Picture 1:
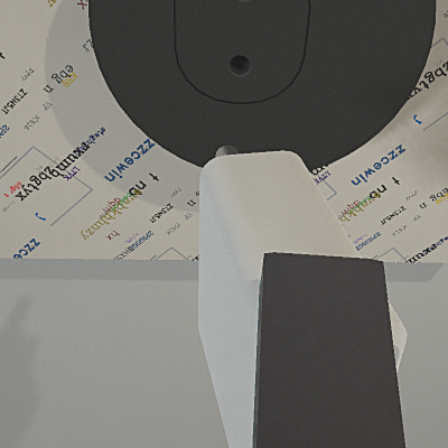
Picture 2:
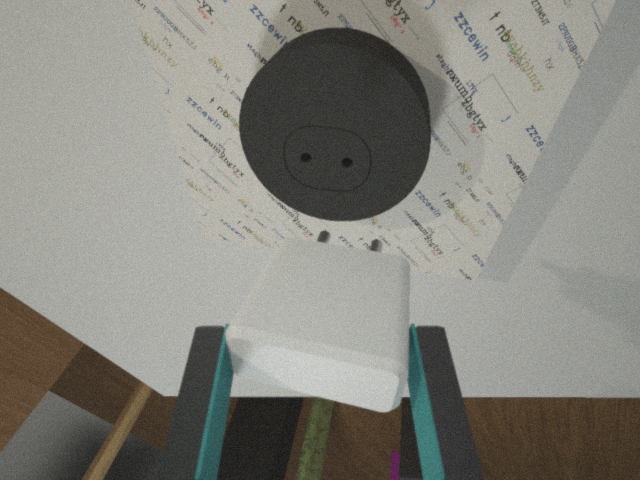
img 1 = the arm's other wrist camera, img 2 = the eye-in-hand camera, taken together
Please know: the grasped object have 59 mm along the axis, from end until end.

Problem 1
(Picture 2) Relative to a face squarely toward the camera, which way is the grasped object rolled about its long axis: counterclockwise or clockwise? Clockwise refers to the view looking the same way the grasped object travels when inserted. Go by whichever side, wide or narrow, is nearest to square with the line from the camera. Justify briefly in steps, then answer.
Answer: Across its tip, its midline runs from (319, 234) to (382, 244)
Square to the camera, that would run from (320, 230) to (381, 248)
So it's rolled about 8° counterclockwise
Final answer: counterclockwise
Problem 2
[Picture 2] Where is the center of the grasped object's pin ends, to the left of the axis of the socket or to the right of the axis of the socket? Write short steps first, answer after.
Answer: Tip at (350, 239), socket at (326, 160)
Gap along the axis ≈ 44.2 mm
Pushed straight in, it lands at (365, 173)
Its miss has a component of 40.4 px right
Scale that way ≈ 2.21 px/mm
Offset = 40.4 / 2.21 = 18.3 mm
Final answer: right
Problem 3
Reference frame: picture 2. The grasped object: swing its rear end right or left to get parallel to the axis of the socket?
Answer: right
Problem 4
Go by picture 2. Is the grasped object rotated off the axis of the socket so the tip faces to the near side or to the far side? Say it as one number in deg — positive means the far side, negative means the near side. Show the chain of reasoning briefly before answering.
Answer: If it were straight, the grasped object would be seen about 44° from end-on
It's seen about 32° from end-on
Its rear end leans 44 - 32 = 12° to the near side, so its tip points to the far side
Final answer: 12
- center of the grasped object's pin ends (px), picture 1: (224, 194)
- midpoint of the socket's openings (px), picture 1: (241, 29)
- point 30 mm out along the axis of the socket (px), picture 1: (246, 83)
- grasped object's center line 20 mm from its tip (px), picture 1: (249, 257)
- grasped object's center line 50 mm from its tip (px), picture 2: (319, 343)
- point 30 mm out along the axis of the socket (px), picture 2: (311, 200)
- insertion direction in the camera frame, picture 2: [0.21, -0.68, 0.70]
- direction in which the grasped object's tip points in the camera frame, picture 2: [0.23, -0.51, 0.83]
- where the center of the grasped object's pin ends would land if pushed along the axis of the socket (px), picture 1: (223, 95)
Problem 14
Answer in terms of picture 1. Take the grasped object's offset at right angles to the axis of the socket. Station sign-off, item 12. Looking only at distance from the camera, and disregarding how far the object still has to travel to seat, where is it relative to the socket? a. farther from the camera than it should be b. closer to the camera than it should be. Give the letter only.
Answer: a
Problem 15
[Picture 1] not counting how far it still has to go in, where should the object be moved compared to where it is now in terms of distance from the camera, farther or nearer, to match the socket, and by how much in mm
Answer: nearer, 17.4 mm
